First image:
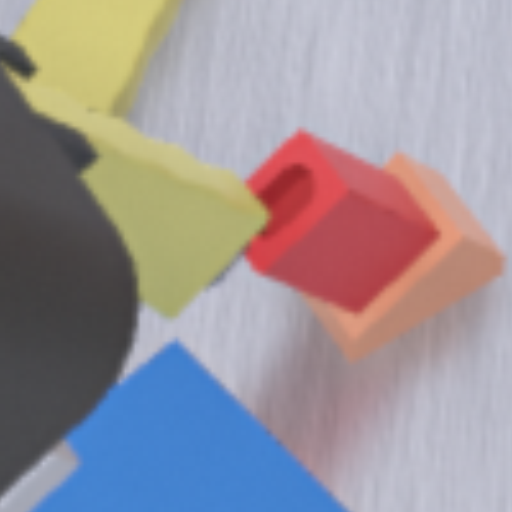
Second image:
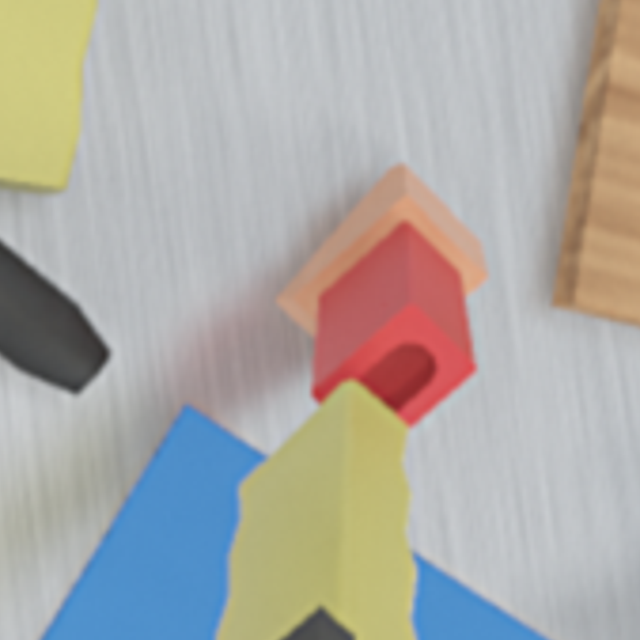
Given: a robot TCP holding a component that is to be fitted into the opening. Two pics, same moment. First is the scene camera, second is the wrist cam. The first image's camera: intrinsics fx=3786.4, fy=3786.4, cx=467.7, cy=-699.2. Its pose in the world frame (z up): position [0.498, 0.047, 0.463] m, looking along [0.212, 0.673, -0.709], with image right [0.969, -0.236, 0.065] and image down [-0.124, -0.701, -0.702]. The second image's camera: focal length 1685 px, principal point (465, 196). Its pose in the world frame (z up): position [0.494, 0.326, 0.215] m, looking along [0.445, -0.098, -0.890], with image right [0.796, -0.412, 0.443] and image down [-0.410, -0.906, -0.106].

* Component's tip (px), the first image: (220, 253)
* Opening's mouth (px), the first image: (280, 201)
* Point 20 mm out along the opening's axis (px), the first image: (210, 168)
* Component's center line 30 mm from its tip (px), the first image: (109, 206)
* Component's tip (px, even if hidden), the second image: (324, 437)
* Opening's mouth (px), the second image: (393, 381)
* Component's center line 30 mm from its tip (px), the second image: (317, 574)
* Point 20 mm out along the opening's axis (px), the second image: (397, 462)
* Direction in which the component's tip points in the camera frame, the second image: [-0.06, -0.29, 0.95]
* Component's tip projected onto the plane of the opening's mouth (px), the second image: (324, 437)
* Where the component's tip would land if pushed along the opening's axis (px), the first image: (220, 253)

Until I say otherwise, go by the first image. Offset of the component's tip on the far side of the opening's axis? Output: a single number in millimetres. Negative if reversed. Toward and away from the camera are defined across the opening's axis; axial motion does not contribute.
4.9

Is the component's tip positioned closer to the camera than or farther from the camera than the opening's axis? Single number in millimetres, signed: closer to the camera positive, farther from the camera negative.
-4.9

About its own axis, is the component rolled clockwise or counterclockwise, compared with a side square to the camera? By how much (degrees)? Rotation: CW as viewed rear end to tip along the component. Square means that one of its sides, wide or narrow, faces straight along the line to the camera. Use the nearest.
Clockwise, 24°

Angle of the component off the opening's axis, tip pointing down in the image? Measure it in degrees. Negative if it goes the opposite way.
0

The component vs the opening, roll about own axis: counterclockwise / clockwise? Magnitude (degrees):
Counterclockwise, 3°

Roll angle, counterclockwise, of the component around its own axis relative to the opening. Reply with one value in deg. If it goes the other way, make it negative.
3
